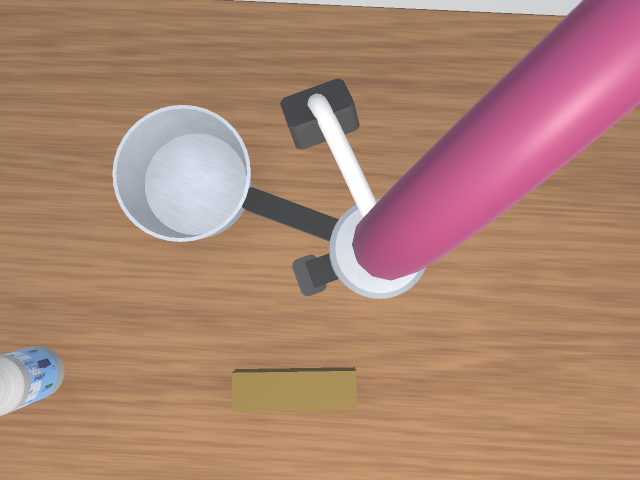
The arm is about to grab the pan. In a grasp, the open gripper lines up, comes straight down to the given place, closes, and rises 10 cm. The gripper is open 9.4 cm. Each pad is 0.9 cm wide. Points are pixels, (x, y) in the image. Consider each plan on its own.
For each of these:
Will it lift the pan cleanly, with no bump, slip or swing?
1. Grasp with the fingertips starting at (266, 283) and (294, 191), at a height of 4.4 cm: No
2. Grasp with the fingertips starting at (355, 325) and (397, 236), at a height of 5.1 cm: No
